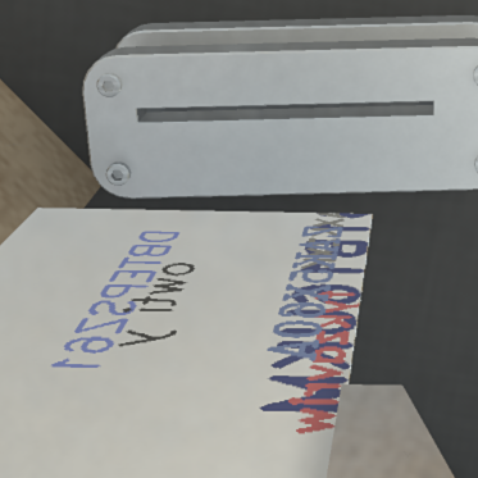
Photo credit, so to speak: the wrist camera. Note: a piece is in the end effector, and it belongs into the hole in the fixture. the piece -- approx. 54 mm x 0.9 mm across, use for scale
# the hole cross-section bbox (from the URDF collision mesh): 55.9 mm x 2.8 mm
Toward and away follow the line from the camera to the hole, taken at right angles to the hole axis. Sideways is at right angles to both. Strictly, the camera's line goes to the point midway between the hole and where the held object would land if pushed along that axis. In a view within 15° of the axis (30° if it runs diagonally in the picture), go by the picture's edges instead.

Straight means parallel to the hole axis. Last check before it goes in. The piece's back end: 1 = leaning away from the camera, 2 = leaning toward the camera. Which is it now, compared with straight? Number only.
2

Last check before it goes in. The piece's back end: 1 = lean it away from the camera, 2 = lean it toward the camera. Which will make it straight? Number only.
1

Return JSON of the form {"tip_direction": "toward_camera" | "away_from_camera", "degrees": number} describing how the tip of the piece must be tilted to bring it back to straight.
{"tip_direction": "toward_camera", "degrees": 2}

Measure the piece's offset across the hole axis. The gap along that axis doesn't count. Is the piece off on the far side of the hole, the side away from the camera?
Yes

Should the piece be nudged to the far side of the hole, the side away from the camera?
No

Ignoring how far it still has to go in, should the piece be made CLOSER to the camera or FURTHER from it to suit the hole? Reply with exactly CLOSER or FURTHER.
CLOSER

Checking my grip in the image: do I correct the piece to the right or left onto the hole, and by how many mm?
Right, 5.2 mm

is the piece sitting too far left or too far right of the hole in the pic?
too far left

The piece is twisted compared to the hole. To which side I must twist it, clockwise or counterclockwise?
Counterclockwise

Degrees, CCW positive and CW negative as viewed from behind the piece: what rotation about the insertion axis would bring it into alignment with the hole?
3°

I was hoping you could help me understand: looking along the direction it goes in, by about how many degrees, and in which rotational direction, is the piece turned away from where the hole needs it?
3° clockwise
